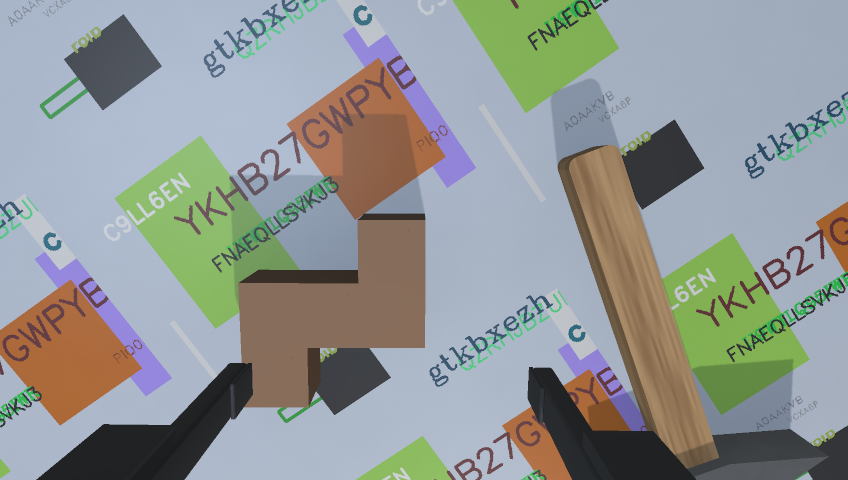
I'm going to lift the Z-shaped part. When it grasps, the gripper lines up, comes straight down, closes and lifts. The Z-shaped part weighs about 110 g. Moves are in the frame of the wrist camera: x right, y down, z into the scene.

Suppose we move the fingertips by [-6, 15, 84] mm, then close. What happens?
A finger hits the Z-shaped part on the way in.

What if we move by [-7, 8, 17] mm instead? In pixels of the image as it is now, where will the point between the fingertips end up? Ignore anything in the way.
[374, 390]

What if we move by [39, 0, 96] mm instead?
[479, 330]

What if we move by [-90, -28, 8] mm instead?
[126, 291]

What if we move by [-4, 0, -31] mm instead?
[368, 410]
